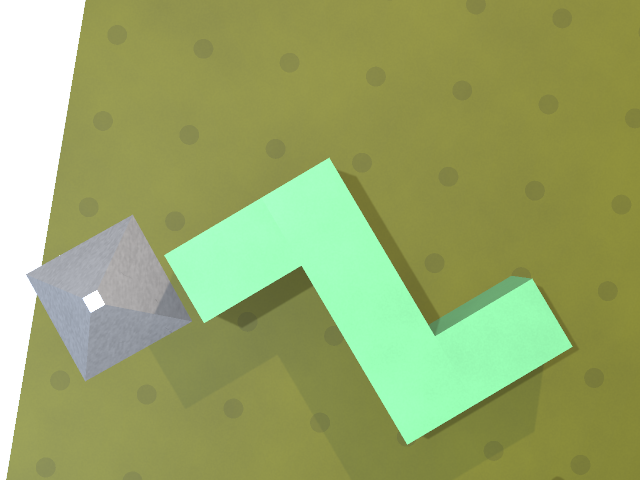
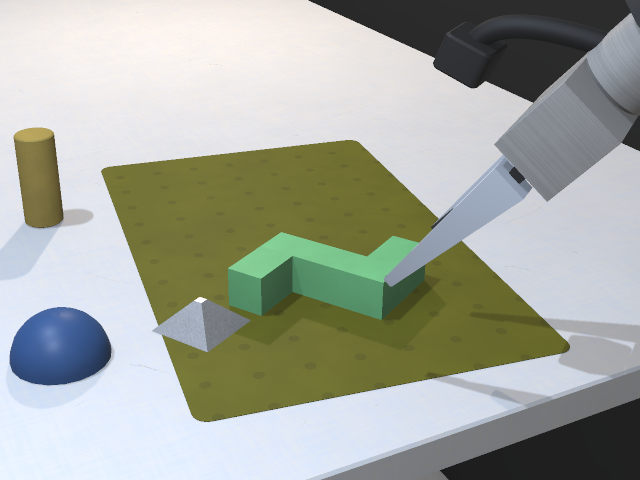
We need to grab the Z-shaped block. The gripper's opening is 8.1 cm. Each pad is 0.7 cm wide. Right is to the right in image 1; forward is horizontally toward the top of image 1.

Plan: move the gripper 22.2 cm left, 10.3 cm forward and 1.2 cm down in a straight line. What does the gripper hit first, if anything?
Nothing
